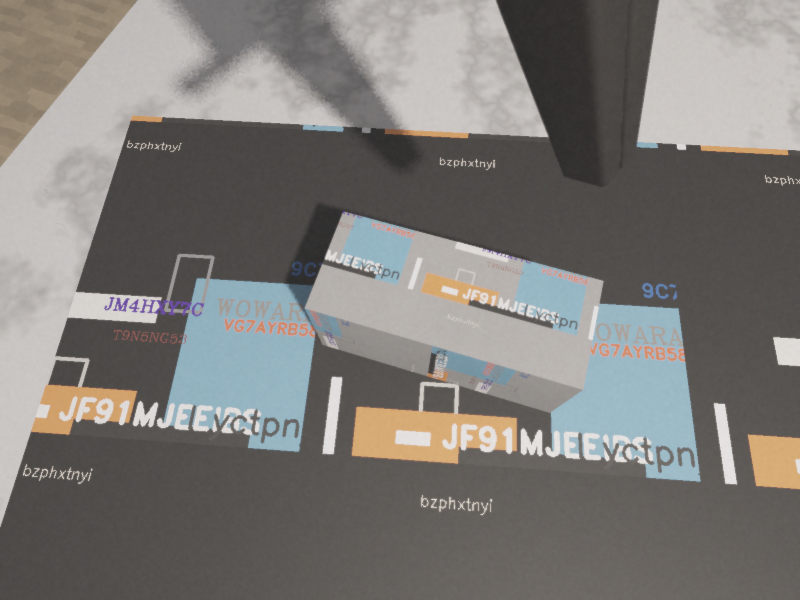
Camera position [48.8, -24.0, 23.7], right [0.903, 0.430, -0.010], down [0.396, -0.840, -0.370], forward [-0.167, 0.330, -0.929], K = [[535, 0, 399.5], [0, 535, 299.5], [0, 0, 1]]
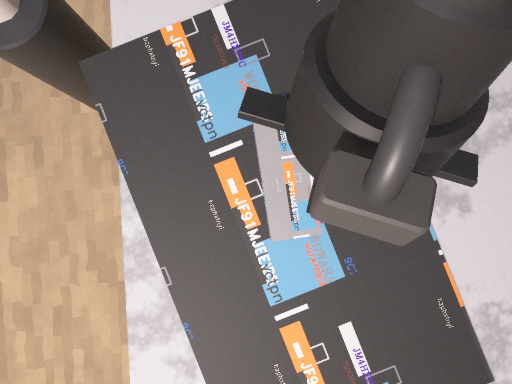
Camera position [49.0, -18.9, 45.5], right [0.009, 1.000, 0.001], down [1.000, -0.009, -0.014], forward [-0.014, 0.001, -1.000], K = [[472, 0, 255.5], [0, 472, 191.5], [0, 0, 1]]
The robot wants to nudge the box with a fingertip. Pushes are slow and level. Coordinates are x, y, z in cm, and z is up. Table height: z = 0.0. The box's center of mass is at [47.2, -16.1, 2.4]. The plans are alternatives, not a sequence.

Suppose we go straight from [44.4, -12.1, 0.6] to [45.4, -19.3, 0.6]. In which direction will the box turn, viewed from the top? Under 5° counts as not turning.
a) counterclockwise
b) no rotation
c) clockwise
a

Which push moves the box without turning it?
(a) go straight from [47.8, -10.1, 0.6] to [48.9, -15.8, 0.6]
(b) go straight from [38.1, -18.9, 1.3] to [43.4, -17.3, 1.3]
(b)

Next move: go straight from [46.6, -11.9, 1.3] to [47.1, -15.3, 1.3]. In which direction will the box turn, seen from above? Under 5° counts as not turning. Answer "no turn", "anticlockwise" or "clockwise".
no turn

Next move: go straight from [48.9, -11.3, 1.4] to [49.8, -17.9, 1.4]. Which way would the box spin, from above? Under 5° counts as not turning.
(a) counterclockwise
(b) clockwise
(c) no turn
b

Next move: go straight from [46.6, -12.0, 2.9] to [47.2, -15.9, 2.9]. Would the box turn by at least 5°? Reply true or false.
false

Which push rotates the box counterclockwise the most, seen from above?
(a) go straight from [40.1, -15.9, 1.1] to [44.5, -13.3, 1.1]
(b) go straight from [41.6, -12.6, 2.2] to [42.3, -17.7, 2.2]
(b)
